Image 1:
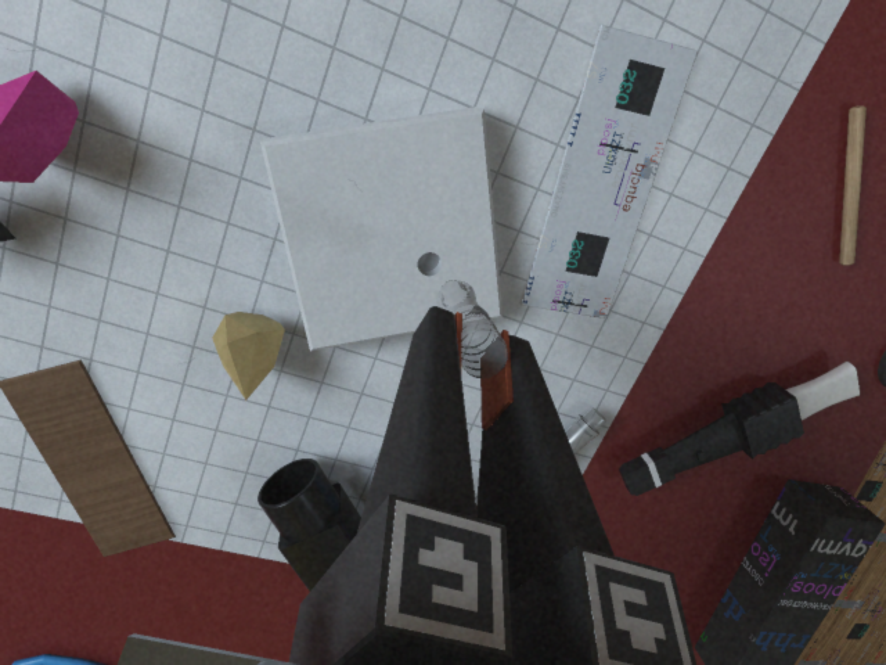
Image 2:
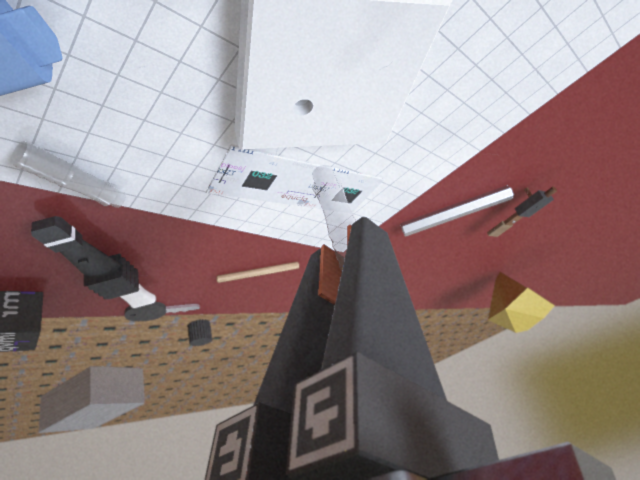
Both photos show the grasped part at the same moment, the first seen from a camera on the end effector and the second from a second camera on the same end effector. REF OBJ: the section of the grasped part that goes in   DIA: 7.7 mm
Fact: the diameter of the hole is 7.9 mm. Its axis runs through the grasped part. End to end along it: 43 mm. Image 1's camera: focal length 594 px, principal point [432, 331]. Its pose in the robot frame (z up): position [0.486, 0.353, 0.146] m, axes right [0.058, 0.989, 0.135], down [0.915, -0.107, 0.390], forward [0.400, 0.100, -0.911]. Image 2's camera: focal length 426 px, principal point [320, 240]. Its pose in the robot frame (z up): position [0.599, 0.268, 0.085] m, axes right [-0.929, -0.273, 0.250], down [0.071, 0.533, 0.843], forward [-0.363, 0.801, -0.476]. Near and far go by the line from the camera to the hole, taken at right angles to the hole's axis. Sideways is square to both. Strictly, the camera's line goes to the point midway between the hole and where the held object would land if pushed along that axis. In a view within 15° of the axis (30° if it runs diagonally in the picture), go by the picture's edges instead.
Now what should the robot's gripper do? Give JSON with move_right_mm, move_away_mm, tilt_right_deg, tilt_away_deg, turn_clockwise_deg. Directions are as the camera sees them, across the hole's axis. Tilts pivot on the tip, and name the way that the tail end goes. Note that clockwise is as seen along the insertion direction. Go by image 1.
{"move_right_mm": -2.6, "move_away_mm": -0.5, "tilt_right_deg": 0, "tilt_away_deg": 2, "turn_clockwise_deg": 0}

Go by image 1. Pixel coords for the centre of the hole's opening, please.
[429, 264]

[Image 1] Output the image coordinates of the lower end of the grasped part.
[453, 292]

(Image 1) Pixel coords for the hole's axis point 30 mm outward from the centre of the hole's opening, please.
[443, 295]

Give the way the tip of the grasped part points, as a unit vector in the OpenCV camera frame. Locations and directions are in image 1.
[-0.12, -0.37, 0.92]

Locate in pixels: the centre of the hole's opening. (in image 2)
[303, 107]

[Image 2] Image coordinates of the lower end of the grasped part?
[322, 171]

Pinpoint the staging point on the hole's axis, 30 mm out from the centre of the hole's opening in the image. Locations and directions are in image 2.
[323, 167]

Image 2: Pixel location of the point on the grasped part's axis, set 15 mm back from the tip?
[334, 205]

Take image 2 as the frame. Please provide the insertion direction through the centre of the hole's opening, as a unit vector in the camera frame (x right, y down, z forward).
[-0.25, -0.84, 0.48]

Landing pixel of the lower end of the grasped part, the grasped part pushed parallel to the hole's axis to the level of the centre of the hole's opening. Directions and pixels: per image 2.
[302, 112]

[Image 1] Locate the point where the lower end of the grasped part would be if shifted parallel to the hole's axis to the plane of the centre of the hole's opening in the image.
[437, 262]
